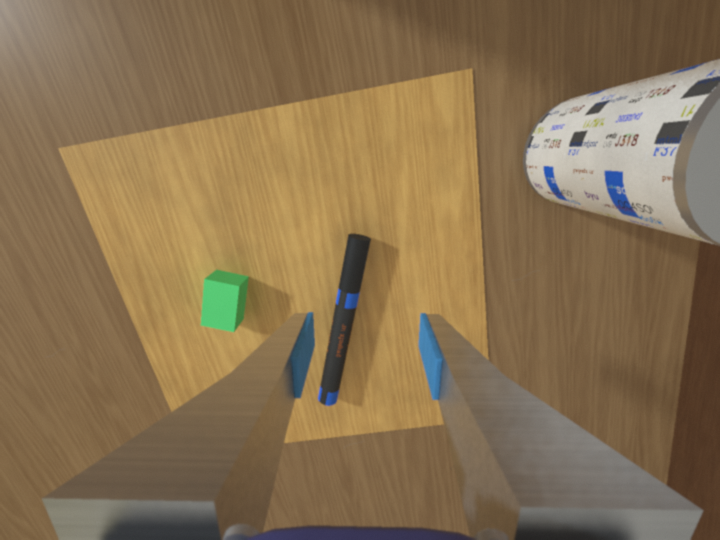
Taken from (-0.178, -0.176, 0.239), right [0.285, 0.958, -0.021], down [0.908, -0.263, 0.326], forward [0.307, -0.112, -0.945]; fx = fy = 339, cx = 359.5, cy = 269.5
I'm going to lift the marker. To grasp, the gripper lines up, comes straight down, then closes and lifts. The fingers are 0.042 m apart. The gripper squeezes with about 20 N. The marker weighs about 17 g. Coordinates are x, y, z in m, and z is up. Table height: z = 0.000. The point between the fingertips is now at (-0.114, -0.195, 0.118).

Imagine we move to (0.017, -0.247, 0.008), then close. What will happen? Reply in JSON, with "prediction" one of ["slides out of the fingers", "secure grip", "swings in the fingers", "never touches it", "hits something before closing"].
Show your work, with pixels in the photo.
Open fingertips: (325, 412) and (375, 412)
Their height above the table: 0.008 m
Way in: clear.
Between the pads: nothing. They close 0.005 m to the side of it.
Answer: {"prediction": "never touches it"}
